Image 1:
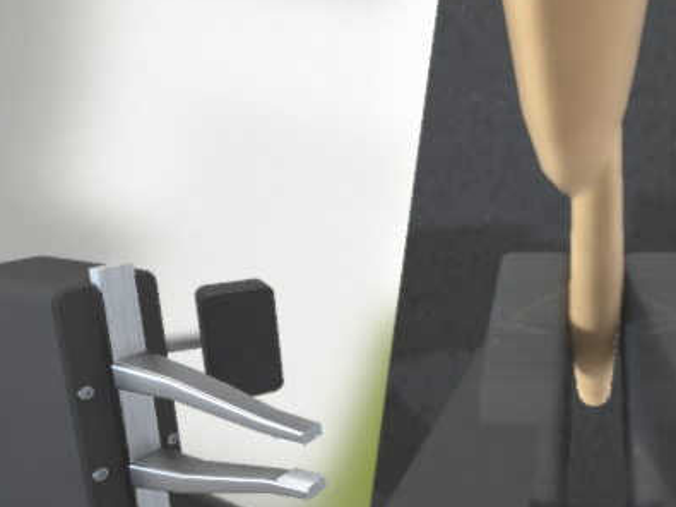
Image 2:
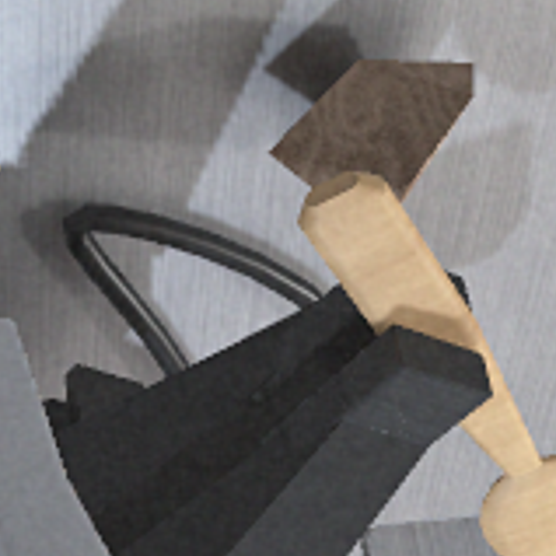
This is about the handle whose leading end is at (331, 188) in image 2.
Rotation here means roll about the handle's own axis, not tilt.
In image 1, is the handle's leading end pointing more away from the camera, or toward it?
Away

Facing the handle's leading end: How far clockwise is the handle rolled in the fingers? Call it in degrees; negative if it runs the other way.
-7

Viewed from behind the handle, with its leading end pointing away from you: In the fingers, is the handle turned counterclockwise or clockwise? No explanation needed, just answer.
Clockwise

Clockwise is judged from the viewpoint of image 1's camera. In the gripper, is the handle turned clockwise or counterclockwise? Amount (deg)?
Clockwise, 7°

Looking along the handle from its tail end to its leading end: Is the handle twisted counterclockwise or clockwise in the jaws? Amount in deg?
Clockwise, 7°
